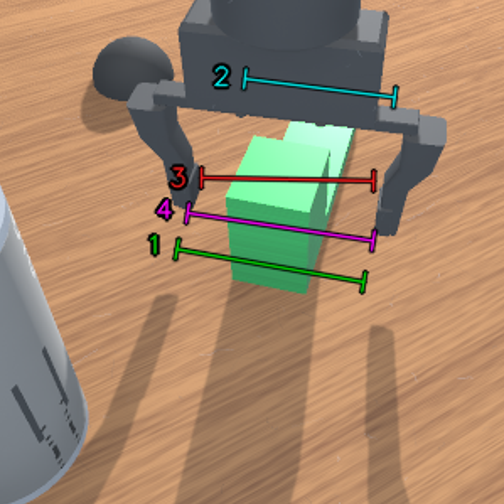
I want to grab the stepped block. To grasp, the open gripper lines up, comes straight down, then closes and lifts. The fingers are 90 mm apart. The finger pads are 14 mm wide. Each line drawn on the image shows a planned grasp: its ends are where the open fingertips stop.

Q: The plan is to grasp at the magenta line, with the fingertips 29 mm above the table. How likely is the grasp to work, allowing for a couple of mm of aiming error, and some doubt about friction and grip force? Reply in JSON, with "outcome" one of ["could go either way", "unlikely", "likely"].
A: {"outcome": "likely"}
